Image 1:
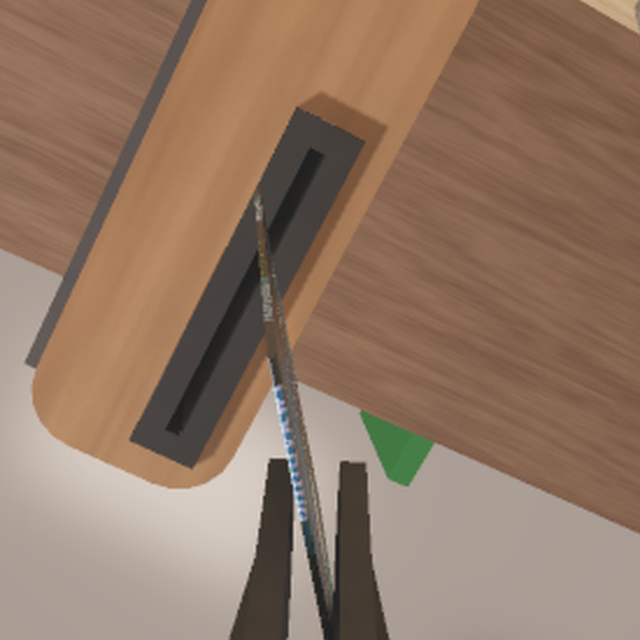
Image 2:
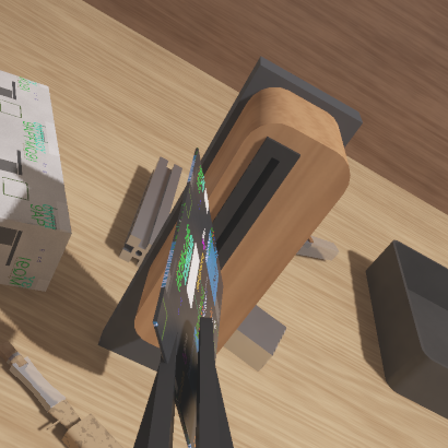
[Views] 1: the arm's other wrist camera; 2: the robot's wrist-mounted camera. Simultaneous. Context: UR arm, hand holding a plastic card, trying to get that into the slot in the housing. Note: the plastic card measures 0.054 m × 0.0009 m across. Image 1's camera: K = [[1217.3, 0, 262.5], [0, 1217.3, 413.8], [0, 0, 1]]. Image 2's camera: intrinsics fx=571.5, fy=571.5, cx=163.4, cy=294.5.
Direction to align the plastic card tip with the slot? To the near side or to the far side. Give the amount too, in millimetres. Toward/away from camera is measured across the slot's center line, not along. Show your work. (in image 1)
Image 1: leading end at [287, 348], slot at [242, 298]
Image 2: leading end at [210, 222], slot at [233, 223]
Let g be the gap along the axis, d the offset away from image 1's camera, and s the offset to the right in image 1
s ≈ 7.0 mm
In image 1 it looks 8.5 mm out along the axis: 0.26 g + 0.96 d - 0.06 s = 8.5
In image 2 it looks 0.3 mm out along the axis: 0.5 g - 0.86 d + 0.09 s = 0.3
Solving: g = 10.5 mm, d = 6.5 mm
Final answer: near side, 6.5 mm
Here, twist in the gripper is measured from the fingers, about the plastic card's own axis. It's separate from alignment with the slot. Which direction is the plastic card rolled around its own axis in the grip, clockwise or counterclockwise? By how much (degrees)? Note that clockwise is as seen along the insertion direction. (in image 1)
counterclockwise, 12°
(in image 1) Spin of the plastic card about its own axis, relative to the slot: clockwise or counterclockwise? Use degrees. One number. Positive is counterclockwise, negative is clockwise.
38
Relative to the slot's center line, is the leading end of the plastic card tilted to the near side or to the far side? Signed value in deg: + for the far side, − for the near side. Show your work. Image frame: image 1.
Leading end at [287, 348]
50 mm back along its center line: [303, 466]
If it were straight, that would be at [303, 466]
The difference has a component of 0.0 px to the near side
At about 7.16 px/mm, that's 0.0 / 7.16 = 0.0 mm
Its back end leans asin(0.0 / 50) = 0° that way
Final answer: 0
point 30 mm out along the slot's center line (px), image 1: [243, 350]
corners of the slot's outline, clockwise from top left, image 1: [309, 147], [326, 155], [180, 436], [165, 429]
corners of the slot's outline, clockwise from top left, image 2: [272, 157], [279, 161], [200, 279], [193, 275]
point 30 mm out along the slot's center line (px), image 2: [228, 270]
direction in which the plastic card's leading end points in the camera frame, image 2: [0.14, -0.60, 0.79]
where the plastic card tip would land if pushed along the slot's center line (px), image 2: [212, 207]
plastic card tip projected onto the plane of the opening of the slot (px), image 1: [285, 330]
